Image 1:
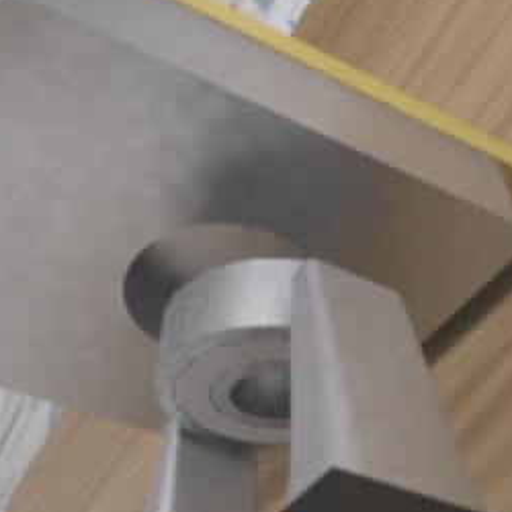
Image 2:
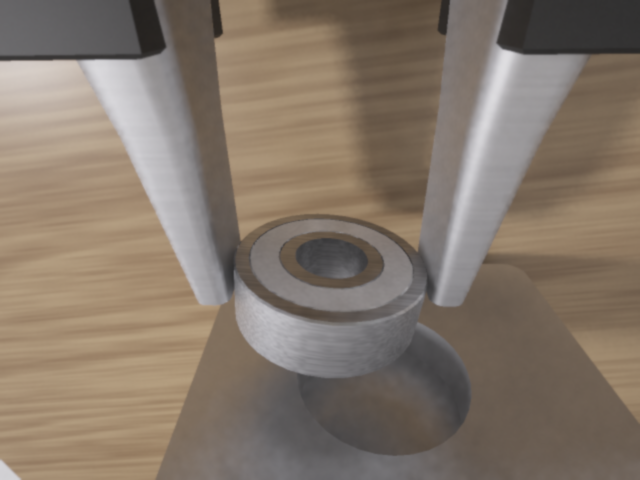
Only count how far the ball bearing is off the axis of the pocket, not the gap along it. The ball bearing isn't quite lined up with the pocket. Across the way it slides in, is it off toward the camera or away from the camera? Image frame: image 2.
away
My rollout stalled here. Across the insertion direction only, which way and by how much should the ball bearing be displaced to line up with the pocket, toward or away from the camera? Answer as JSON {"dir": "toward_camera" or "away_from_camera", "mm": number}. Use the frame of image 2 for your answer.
{"dir": "toward_camera", "mm": 2}
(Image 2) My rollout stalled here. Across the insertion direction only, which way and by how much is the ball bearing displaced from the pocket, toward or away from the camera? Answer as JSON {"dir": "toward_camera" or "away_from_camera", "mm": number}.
{"dir": "away_from_camera", "mm": 2}
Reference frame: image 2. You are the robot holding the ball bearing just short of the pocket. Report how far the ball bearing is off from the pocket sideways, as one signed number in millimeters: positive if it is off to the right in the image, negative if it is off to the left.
-11 mm
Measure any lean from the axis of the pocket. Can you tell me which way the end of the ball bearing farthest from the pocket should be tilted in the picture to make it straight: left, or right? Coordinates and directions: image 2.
Left
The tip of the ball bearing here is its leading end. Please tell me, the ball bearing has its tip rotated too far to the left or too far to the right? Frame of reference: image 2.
Too far to the left.
